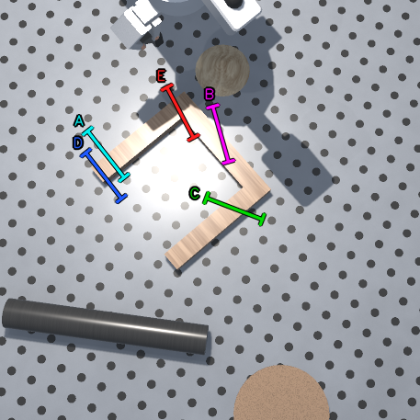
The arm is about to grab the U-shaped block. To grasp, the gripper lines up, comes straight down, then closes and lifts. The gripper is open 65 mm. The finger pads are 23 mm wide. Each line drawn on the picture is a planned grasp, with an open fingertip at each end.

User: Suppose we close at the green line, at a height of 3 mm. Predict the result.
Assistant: It's held firmly, and lifts cleanly.
